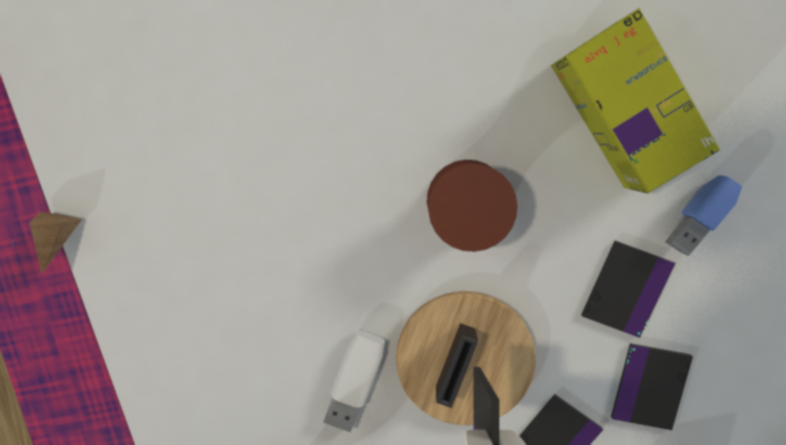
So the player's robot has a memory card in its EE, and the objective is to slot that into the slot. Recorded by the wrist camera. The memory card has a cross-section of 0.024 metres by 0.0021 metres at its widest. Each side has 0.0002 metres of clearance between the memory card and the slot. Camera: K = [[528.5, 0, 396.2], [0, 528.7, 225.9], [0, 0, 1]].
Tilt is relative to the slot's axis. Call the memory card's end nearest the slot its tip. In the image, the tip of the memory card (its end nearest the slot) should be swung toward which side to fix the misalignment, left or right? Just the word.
right

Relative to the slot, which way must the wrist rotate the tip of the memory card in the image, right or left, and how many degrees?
Right, 5 degrees

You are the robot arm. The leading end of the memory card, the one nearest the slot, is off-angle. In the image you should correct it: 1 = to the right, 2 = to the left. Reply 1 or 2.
1

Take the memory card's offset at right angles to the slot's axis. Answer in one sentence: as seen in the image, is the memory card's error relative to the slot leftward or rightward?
Its error is rightward.

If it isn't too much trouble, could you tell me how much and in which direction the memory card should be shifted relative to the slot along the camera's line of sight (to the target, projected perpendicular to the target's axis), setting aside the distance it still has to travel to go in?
1.1 mm away from the camera

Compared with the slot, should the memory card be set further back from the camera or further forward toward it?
Further back

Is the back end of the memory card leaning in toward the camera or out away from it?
toward

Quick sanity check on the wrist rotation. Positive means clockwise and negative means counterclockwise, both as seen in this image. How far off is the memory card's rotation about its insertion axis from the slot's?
-19°
